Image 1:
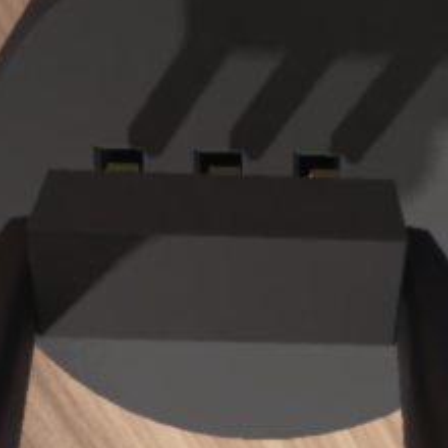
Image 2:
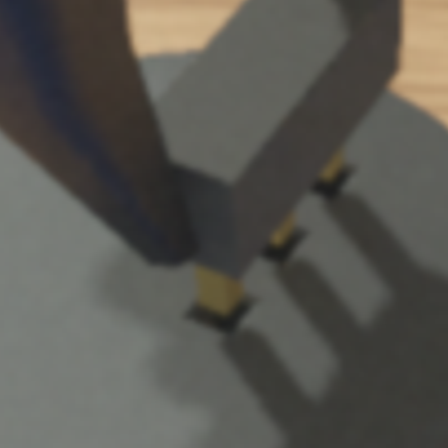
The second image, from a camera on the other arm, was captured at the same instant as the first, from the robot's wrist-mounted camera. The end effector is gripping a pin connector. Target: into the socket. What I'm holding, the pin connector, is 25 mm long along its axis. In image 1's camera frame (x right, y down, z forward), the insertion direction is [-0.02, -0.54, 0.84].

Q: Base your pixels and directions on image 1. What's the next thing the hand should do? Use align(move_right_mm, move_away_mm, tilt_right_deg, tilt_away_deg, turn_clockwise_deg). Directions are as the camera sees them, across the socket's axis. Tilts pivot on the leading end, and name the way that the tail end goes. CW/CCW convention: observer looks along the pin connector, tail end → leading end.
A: align(-0.5, 0.3, 0, 0, 0)

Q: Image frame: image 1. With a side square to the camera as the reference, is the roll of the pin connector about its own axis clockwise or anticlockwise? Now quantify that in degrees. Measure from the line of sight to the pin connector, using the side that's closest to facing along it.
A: 2° anticlockwise

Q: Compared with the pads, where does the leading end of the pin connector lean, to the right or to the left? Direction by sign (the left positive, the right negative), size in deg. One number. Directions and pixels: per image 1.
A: 0
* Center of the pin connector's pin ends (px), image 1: (224, 180)
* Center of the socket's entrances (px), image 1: (220, 173)
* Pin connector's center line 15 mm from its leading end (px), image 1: (220, 242)
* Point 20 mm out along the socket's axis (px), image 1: (215, 256)
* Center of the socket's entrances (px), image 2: (274, 240)
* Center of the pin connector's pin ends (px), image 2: (273, 229)
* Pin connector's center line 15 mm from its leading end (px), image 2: (270, 127)
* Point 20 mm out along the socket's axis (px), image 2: (269, 103)
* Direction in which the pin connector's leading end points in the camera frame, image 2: [-0.02, 0.58, 0.81]
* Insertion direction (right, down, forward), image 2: [-0.02, 0.58, 0.81]
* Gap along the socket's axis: 2.3 mm
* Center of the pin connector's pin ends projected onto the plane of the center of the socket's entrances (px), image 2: (274, 244)
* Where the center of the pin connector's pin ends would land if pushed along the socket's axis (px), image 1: (225, 172)
